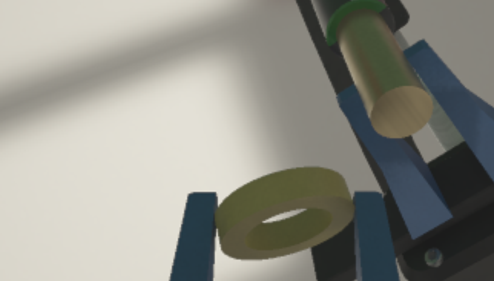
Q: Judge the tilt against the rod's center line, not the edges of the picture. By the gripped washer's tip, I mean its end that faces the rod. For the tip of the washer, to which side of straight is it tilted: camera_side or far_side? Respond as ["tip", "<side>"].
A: ["tip", "camera_side"]

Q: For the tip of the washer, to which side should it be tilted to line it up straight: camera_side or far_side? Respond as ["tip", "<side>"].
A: ["tip", "far_side"]

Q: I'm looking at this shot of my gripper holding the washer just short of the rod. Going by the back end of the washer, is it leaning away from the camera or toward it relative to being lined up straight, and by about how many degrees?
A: Away from the camera, 21°

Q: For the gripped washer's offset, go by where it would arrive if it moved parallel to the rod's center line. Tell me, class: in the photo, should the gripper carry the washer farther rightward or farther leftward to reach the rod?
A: It should carry it farther rightward.

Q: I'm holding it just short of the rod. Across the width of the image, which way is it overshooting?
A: To the left.

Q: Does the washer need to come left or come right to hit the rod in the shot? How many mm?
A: Right, 30.1 mm

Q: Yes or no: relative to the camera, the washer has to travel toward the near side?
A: Yes

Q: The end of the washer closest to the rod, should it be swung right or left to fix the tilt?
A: It should be swung right.

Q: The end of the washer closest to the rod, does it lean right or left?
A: It leans left.
